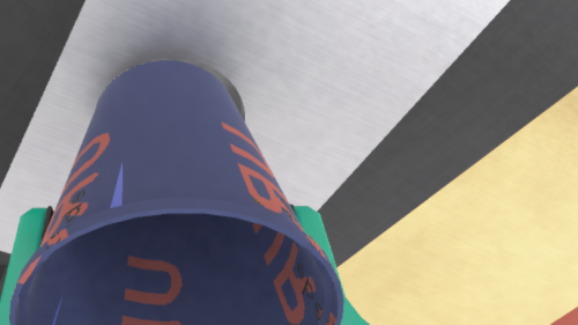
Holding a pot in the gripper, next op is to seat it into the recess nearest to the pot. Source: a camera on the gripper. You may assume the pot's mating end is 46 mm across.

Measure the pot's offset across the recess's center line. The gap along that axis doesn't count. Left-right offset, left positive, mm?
1.4 mm

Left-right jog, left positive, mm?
-1.4 mm

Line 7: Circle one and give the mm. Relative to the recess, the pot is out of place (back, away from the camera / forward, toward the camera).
Forward, toward the camera, 4.9 mm
